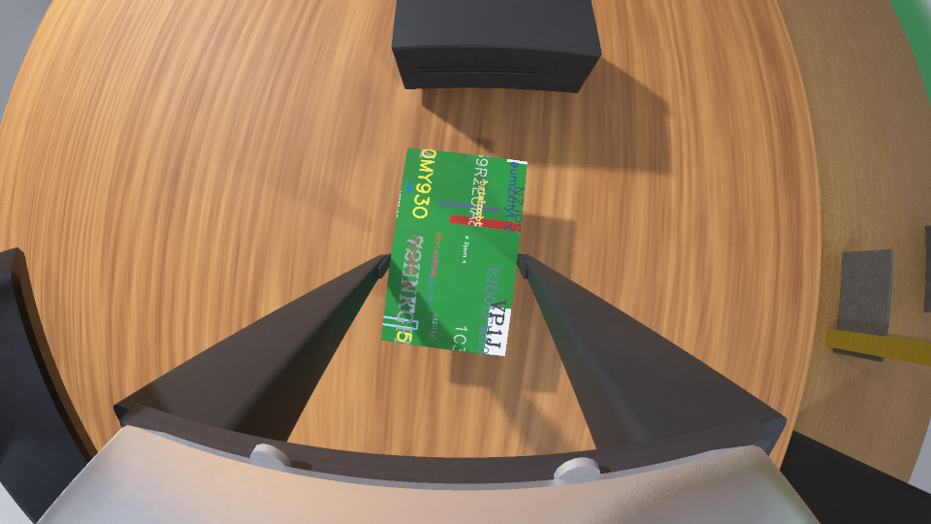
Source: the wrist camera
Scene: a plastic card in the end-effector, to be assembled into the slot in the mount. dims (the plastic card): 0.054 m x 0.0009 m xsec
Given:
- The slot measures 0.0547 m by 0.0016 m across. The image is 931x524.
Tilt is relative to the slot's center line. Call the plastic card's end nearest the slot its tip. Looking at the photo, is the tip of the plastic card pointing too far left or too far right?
It's pointing too far right.
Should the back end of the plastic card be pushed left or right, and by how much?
Right, 7°
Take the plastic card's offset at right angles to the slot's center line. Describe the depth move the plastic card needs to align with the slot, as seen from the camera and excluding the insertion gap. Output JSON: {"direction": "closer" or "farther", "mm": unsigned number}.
{"direction": "closer", "mm": 2.6}
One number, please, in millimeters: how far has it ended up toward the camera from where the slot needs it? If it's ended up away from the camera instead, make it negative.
-2.6 mm
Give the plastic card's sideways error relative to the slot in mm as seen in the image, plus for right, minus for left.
-5.0 mm
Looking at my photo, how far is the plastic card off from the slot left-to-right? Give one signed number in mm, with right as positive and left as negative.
-5.0 mm
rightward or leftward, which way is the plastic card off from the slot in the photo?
leftward
